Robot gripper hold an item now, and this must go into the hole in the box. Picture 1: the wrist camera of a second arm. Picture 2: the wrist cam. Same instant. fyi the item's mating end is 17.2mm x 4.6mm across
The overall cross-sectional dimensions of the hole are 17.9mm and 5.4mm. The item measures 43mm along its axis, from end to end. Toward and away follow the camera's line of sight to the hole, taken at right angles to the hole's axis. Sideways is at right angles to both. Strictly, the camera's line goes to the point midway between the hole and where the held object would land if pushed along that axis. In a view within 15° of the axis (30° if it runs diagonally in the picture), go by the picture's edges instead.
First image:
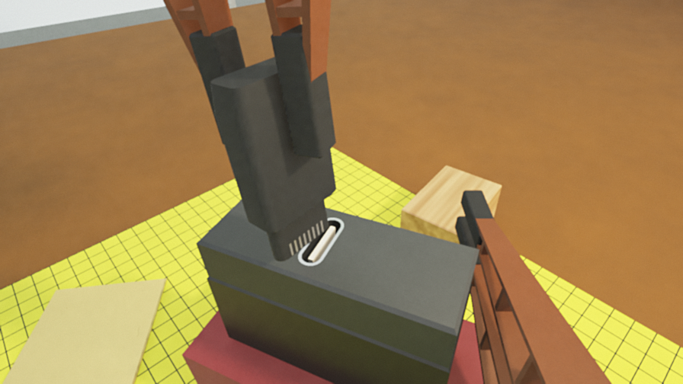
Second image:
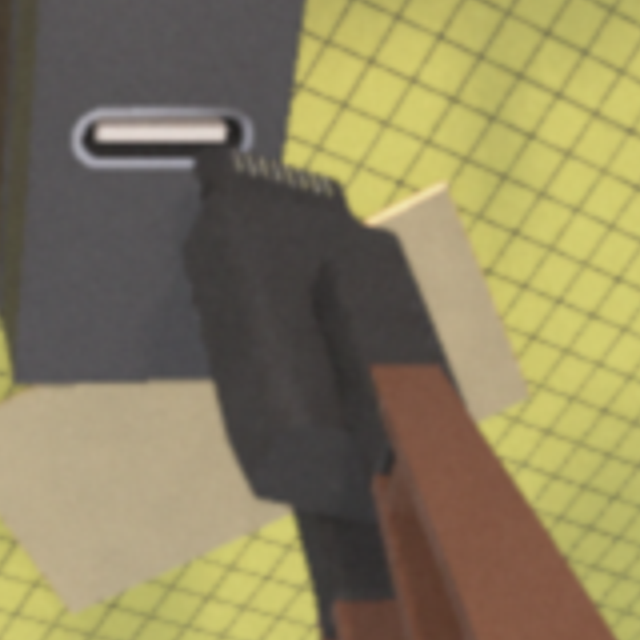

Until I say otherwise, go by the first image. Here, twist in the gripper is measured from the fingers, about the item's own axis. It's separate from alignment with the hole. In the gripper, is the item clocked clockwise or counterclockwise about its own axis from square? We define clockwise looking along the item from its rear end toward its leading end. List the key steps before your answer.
Across its leading end, its midline runs from (276, 260) to (325, 223)
Square in the fingers, that would run from (284, 264) to (318, 220)
So it's rolled about 17° clockwise
Answer: Clockwise
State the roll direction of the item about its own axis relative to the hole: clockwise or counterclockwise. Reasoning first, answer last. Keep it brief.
Across its leading end, its midline runs from (276, 260) to (325, 223)
Matched to the hole, that would run from (284, 264) to (318, 220)
So it's rolled about 17° clockwise
Answer: Clockwise
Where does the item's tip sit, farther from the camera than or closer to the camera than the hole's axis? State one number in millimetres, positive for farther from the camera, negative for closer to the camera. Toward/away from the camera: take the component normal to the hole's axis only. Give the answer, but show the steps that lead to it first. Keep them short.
The first image: leading end at (302, 240), hole at (322, 240)
The second image: leading end at (268, 177), hole at (163, 137)
Let g be the gap along the axis, d the offset away from the first image's camera, and s the offset to the right in the first image
s ≈ -5.2 mm
In the first image it looks 0.4 mm out along the axis: 0.71 g + 0.71 d + 0.02 s = 0.4
In the second image it looks 8.5 mm across the axis (right is positive): -0.99 d - 0.14 s = 8.5
Solving: g = 8.6 mm, d = -7.9 mm
Answer: -7.9
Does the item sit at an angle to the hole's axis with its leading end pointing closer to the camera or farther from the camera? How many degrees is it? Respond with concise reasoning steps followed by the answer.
If it were straight, the item would be seen about 45° from end-on
It's seen about 50° from end-on
Its rear end leans 50 - 45 = 5° farther from the camera, so its leading end points closer to the camera
Answer: Closer, 5°
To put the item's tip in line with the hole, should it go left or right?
Right
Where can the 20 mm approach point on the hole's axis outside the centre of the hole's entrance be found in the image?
(316, 183)
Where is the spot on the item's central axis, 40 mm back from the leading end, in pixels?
(267, 85)
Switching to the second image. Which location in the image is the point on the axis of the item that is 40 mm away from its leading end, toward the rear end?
(358, 453)
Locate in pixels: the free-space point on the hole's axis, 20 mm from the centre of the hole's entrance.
(204, 237)
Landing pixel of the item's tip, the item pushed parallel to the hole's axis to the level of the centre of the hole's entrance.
(248, 137)
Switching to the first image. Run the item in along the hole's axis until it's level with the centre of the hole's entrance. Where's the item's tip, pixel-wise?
(305, 263)
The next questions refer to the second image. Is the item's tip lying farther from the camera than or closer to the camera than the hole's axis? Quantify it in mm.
Farther, 4.4 mm
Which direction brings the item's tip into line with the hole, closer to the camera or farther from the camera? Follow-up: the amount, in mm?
Closer, 4.4 mm
